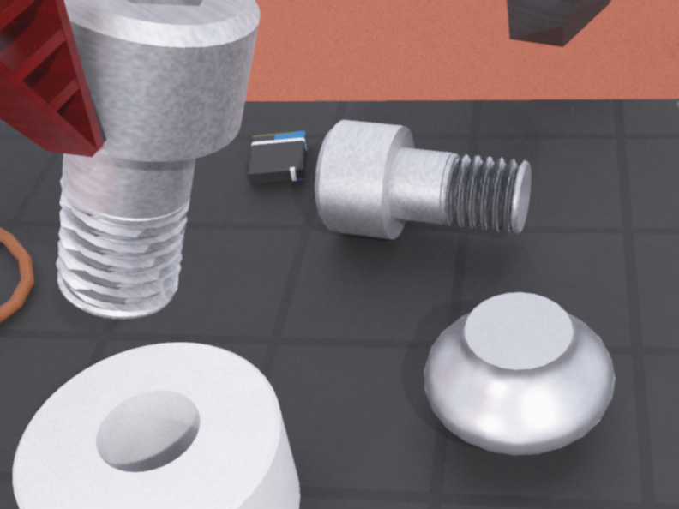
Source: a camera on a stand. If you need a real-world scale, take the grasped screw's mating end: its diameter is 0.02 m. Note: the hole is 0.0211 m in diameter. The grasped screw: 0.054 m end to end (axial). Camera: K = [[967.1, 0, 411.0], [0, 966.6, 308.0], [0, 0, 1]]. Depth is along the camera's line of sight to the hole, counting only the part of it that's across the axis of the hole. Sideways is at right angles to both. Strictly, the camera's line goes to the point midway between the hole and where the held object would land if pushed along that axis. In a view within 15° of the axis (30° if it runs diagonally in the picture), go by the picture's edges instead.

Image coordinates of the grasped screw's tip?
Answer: (117, 283)
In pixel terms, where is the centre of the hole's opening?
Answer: (148, 429)
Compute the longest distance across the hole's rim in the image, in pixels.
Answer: 108 px
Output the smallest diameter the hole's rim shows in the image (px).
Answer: 76 px
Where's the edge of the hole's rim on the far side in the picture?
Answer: (134, 395)
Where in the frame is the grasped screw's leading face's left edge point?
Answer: (62, 289)
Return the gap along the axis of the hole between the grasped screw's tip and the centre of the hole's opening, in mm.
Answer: 42.2 mm
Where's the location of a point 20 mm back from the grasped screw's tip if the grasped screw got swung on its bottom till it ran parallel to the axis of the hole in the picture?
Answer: (80, 189)
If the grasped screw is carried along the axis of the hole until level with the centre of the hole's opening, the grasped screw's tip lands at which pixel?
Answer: (178, 437)
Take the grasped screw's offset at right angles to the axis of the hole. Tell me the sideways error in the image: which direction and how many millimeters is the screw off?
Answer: Right, 4.7 mm
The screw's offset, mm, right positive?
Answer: 4.7 mm
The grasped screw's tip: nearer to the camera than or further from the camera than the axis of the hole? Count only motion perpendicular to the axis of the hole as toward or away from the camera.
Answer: nearer
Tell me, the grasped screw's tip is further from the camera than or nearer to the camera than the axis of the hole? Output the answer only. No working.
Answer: nearer
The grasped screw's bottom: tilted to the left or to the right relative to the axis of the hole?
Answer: left
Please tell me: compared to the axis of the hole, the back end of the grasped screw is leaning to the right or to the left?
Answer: right
